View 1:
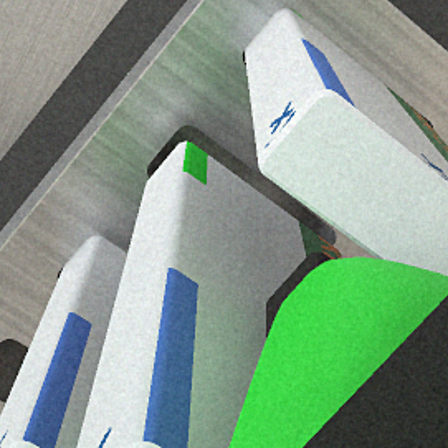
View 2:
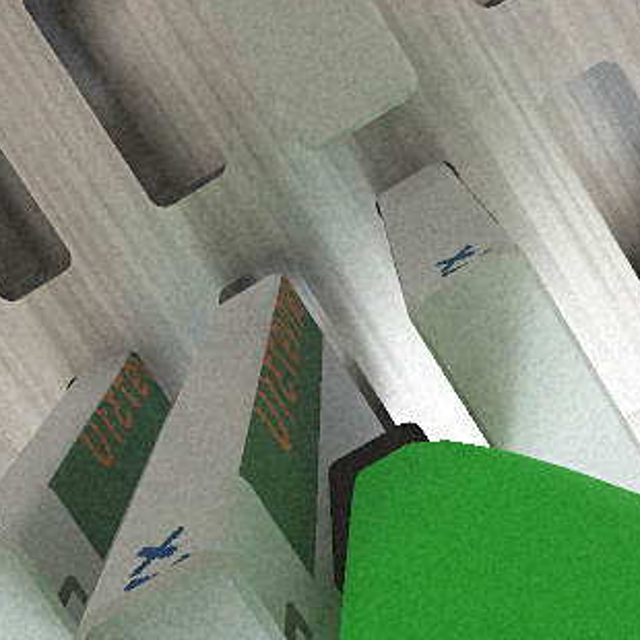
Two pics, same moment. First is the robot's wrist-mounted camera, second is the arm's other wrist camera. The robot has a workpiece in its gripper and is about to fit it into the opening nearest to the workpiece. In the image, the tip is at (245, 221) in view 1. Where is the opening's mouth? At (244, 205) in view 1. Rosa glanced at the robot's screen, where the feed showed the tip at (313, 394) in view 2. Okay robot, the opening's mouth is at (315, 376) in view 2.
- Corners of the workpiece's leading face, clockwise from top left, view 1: (185, 140), (339, 253), (301, 295), (146, 186)
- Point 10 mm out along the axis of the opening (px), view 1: (246, 233)
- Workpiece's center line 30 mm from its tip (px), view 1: (253, 338)
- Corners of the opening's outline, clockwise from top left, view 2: (212, 295), (285, 251), (416, 456), (344, 497)
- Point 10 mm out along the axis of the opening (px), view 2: (313, 407)
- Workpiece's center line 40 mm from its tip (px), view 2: (302, 588)
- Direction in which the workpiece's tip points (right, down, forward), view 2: [0.02, -0.13, 0.99]
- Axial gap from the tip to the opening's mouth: 5.9 mm
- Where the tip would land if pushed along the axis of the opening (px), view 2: (314, 376)
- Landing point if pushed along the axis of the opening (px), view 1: (244, 204)
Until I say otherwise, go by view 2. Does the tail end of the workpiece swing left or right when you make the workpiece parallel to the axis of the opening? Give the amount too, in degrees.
0 deg
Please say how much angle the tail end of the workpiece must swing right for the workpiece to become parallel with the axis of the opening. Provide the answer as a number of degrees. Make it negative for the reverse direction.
0
